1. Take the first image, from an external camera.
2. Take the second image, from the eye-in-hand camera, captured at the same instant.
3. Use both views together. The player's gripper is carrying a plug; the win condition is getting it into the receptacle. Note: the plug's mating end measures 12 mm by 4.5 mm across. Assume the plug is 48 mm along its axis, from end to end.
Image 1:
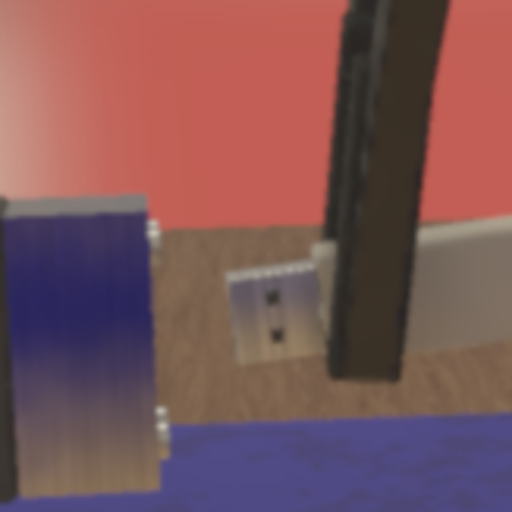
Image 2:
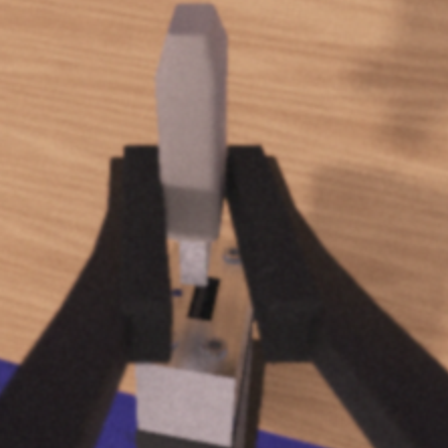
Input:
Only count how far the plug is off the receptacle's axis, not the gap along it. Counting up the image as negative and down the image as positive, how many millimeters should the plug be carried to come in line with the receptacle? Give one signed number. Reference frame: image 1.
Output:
+2.2 mm

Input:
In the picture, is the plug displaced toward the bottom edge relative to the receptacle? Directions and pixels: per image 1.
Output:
No

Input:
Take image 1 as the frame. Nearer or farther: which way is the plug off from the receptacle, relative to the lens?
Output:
Farther

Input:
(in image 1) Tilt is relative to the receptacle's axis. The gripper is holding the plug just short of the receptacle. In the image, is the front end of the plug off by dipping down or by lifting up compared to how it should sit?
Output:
down

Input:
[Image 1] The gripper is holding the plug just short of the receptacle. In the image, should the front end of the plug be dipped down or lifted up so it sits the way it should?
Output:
up
